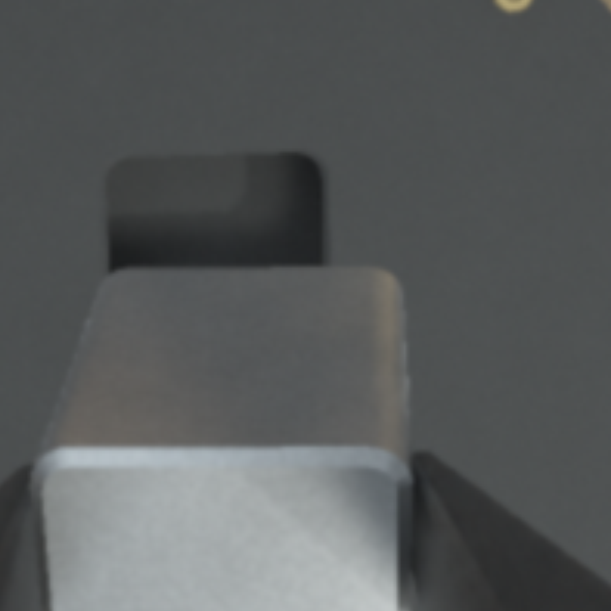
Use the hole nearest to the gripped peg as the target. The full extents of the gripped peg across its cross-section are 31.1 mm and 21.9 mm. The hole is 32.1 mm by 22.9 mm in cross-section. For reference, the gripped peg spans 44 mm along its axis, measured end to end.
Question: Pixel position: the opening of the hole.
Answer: (215, 232)
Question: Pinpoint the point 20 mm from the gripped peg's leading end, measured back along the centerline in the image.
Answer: (240, 446)
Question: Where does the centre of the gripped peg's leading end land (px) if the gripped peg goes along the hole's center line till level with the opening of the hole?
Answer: (217, 185)
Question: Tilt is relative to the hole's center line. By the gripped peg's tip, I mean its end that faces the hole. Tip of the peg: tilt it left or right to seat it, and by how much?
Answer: Left by 7°
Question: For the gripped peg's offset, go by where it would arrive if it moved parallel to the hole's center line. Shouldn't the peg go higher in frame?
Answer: No
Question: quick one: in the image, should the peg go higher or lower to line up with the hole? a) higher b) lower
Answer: b
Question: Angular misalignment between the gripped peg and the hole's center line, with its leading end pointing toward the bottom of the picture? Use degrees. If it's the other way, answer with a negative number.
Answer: -6
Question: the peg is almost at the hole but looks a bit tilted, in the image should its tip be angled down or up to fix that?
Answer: its tip should be angled down.
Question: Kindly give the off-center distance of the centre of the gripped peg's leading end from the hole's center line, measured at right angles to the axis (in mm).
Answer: 7.1
